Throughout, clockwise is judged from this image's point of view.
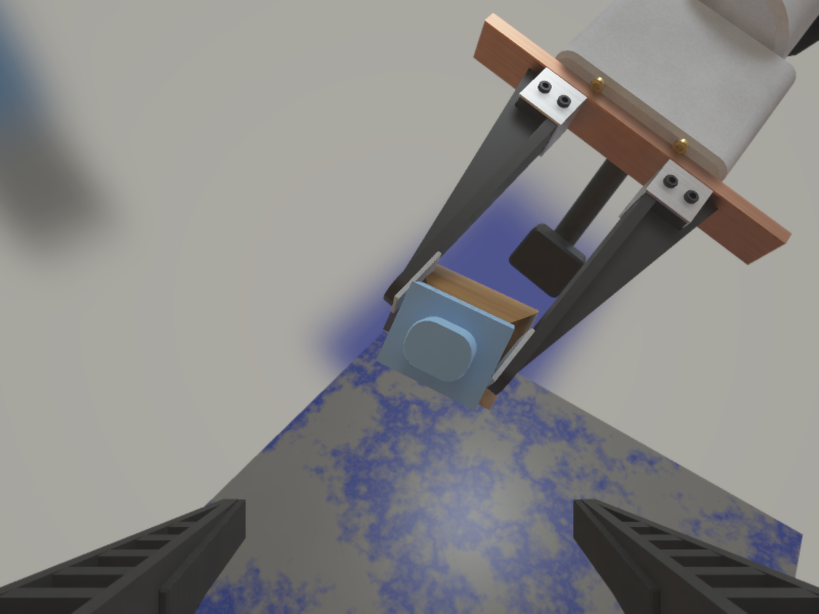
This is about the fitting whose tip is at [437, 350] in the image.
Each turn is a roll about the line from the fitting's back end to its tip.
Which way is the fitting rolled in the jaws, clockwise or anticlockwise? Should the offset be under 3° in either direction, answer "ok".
anticlockwise
